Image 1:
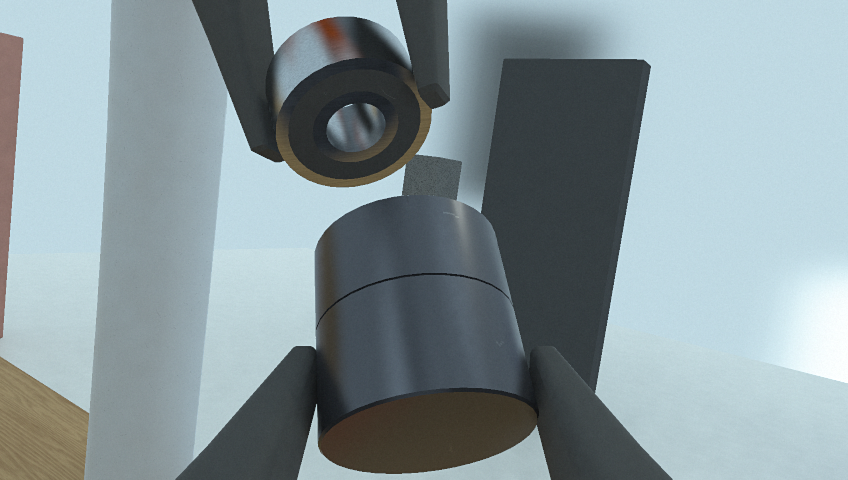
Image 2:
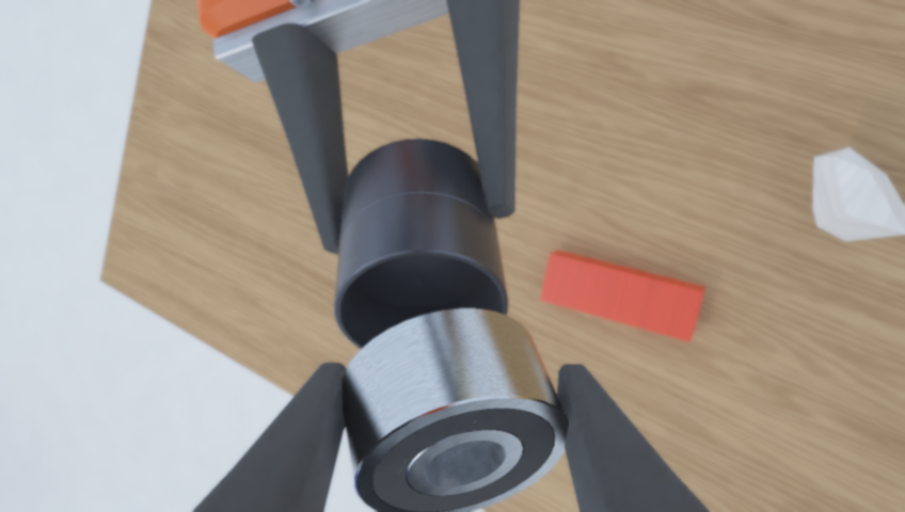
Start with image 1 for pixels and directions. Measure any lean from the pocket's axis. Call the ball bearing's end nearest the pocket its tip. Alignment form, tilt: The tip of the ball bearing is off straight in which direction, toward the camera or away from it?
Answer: The tip is off straight by 3.1° toward the camera.

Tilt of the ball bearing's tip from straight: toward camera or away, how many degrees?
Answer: Toward, 3.1°

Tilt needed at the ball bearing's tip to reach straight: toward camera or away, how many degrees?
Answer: Away, 3.1°

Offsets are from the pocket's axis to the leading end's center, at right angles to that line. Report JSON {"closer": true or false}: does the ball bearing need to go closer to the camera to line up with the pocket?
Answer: {"closer": false}

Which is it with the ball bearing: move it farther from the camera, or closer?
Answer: Move it farther from the camera, 11.4 mm.

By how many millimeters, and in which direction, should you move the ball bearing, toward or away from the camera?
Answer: 11.4 mm away from the camera

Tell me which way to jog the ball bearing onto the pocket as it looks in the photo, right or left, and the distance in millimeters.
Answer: Right, 7.4 millimeters

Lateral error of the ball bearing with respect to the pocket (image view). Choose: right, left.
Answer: Left

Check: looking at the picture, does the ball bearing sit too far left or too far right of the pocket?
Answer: Too far left

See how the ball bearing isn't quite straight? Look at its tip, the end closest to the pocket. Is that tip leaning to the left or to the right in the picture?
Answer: Right
